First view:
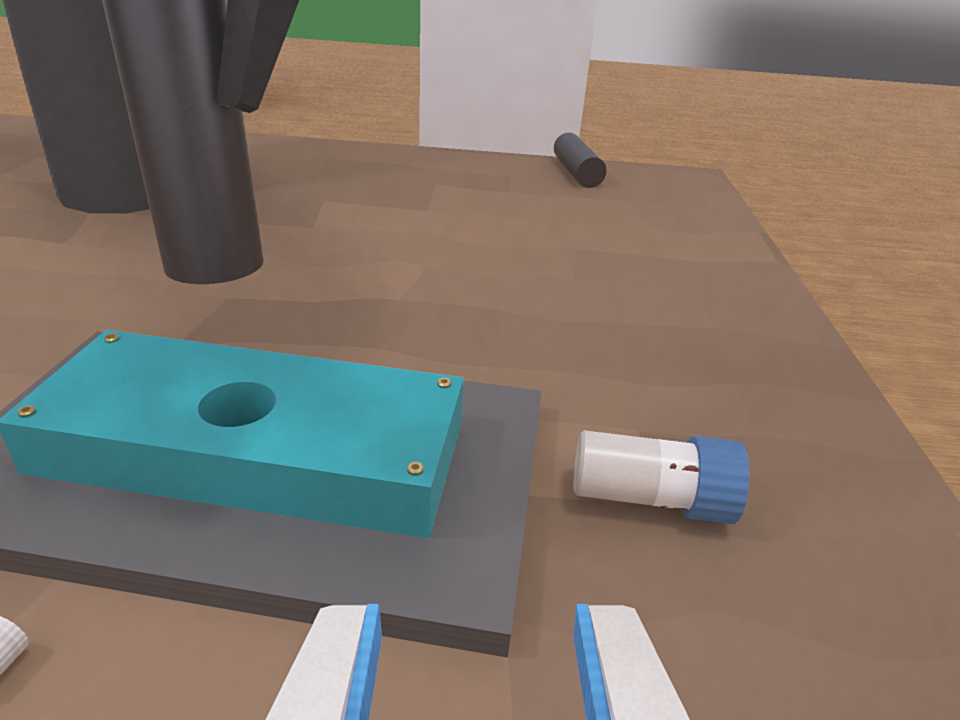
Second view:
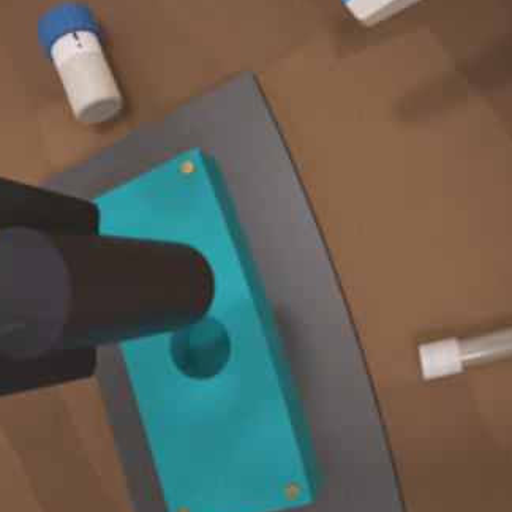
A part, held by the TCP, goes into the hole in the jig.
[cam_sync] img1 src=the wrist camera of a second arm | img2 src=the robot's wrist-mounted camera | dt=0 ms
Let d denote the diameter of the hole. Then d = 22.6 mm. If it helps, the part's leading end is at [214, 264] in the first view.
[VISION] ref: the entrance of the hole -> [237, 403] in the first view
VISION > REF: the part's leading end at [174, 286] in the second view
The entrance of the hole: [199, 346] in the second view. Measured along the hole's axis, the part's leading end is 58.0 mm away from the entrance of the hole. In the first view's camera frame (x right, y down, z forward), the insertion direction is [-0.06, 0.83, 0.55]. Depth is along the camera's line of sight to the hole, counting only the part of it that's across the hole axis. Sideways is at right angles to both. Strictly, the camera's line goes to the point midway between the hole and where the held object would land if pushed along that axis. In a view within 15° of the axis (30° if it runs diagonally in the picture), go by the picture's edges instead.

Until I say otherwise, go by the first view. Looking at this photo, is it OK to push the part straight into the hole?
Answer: Not yet. Tilt the part's back end 2° toward the viewer, pivoting on its tip. Move the part 2.5 cm away from the viewer. Then guide it straight in.
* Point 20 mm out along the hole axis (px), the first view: [227, 347]
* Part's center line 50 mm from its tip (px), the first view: [169, 20]
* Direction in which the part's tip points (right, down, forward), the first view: [-0.03, 0.85, 0.52]
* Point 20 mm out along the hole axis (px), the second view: [176, 351]
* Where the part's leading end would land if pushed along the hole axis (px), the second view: [243, 289]
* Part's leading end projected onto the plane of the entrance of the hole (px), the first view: [248, 455]
